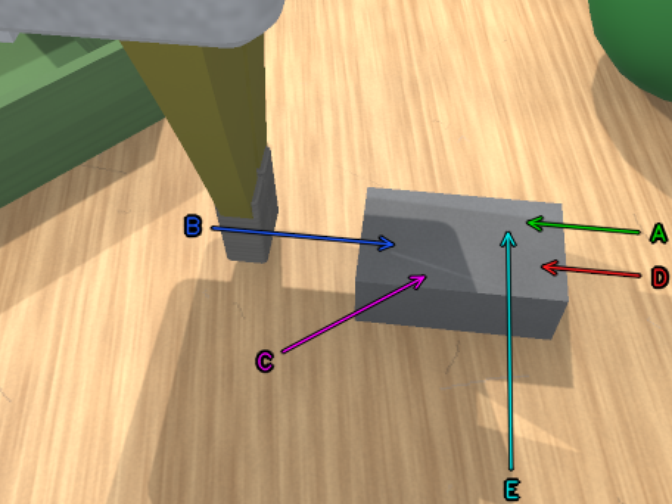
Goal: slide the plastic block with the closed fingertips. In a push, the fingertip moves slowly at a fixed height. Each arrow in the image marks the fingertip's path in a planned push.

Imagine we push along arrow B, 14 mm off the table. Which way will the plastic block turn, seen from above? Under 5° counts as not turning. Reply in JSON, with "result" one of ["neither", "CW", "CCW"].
{"result": "neither"}
